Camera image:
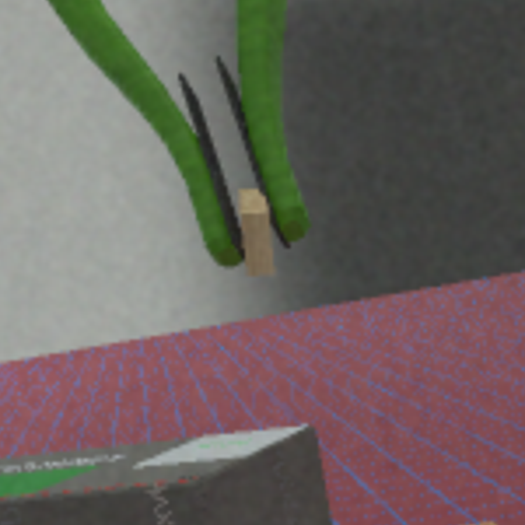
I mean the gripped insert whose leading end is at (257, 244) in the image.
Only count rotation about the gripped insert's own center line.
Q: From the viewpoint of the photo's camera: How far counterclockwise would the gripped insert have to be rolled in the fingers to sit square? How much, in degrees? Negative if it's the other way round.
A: 18
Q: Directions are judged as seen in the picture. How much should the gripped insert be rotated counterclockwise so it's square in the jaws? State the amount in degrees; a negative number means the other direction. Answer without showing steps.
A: 18
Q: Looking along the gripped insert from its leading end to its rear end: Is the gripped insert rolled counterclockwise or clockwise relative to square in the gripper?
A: clockwise
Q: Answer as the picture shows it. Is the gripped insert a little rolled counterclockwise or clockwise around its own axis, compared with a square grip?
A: clockwise
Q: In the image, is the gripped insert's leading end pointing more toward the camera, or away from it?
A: toward
